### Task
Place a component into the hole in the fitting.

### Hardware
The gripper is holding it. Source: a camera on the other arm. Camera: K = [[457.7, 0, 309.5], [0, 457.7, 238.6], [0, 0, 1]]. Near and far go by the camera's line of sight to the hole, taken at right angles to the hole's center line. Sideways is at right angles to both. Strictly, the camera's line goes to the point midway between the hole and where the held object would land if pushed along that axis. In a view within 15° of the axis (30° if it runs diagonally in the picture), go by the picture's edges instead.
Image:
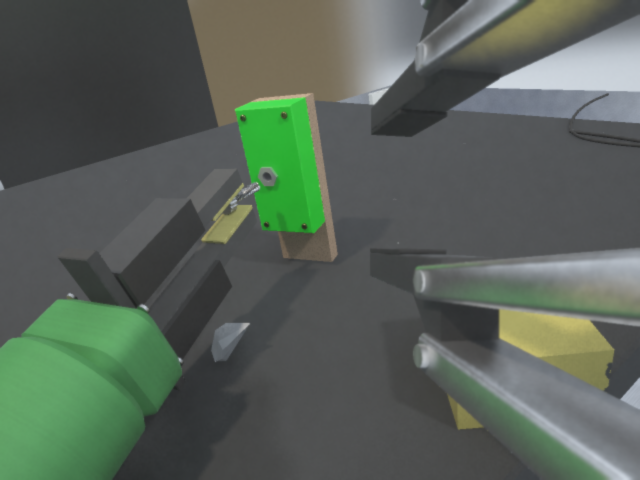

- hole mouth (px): (267, 177)
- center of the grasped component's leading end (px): (256, 186)
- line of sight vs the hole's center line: 37 degrees
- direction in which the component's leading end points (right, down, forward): [0.61, -0.43, 0.67]
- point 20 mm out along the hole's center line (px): (251, 188)
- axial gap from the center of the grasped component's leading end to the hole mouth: 10.8 mm
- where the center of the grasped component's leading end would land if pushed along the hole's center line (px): (265, 180)
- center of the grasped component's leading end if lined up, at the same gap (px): (258, 183)
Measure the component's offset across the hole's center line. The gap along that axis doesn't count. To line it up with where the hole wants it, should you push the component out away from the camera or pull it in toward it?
Pull in
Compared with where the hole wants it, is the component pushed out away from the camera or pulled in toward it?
Pushed out
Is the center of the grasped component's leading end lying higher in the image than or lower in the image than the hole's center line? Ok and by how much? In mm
lower, 0.9 mm
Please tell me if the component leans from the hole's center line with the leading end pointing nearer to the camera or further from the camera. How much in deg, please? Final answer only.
nearer, 11 degrees
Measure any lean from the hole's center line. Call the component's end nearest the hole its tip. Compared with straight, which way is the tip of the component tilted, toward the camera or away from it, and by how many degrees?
Toward the camera, 11°
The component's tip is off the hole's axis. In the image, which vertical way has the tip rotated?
Down
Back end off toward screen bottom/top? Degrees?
Toward screen top, 7°
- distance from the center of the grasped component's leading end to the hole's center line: 3.0 mm
